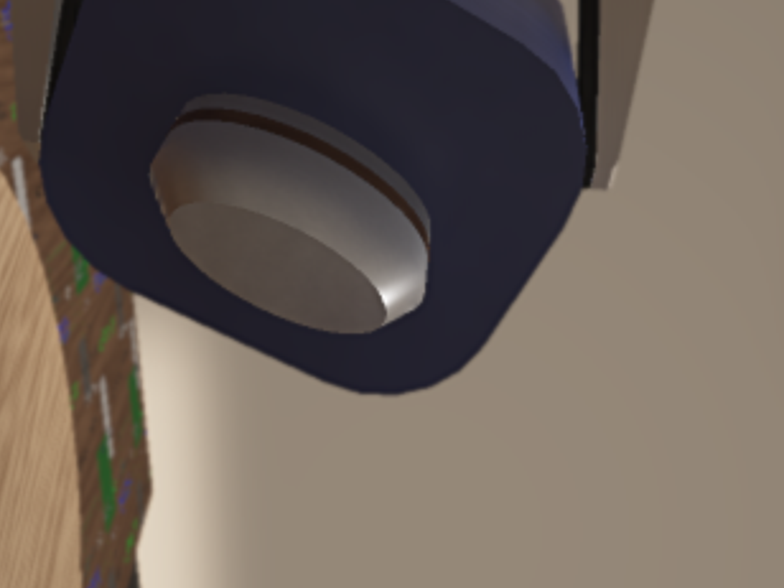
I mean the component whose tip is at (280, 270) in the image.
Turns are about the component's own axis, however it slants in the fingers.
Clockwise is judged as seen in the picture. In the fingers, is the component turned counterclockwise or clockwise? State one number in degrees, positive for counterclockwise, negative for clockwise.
-27
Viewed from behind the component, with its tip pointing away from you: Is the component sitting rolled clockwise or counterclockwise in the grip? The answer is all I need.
counterclockwise
